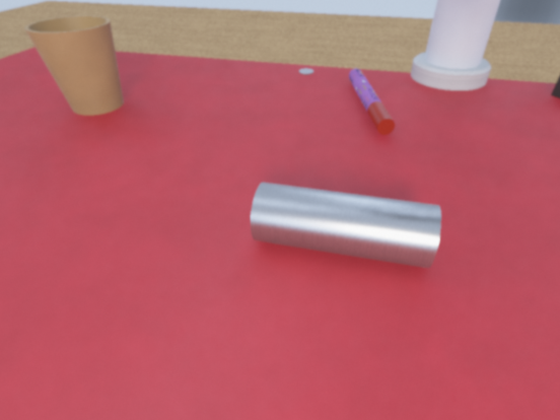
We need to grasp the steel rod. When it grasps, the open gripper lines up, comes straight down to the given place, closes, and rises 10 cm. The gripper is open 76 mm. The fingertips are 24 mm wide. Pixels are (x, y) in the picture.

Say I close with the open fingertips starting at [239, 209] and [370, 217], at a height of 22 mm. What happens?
A finger hits the steel rod on the way in.
